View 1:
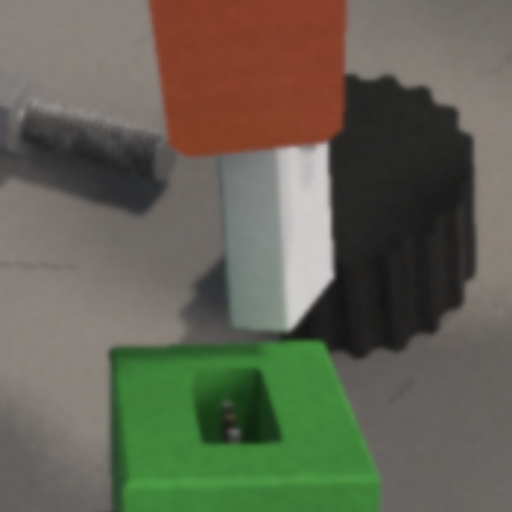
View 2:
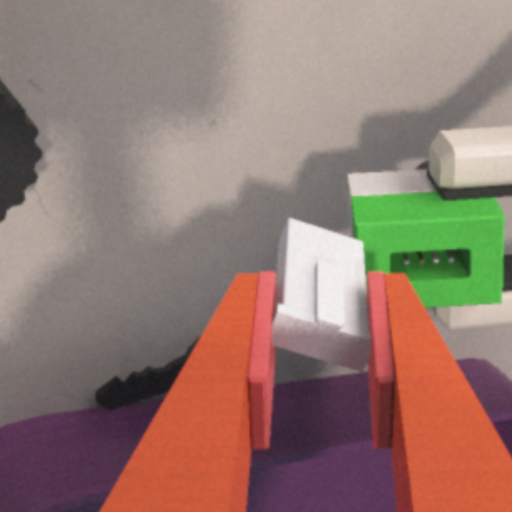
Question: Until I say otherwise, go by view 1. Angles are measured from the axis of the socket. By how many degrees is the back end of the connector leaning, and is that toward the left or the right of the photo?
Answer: 5°, toward the left.
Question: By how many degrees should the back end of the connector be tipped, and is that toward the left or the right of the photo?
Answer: 5°, toward the right.
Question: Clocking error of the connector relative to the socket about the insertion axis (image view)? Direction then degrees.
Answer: CW 23 deg
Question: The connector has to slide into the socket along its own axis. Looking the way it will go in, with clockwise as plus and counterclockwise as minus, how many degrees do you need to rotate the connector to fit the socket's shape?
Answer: -23°
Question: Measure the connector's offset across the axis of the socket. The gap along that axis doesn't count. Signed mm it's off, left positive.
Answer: -3.5 mm
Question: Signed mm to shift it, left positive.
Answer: 3.5 mm
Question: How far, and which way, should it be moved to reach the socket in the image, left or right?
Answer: 3.5 mm left
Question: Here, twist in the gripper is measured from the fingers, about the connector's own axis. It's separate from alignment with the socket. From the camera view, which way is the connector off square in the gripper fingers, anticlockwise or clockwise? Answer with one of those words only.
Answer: clockwise
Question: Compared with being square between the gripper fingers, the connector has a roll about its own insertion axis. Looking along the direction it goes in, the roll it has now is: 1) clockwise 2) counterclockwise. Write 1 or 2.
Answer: 1
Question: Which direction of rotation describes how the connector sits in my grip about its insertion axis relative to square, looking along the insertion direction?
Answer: Clockwise
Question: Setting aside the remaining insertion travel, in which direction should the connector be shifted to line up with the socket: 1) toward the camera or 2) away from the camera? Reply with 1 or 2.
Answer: 1
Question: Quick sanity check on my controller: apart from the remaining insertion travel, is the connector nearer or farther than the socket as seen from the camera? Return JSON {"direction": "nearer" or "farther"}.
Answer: {"direction": "farther"}
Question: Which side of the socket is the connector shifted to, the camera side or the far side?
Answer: The far side, 18.6 mm.
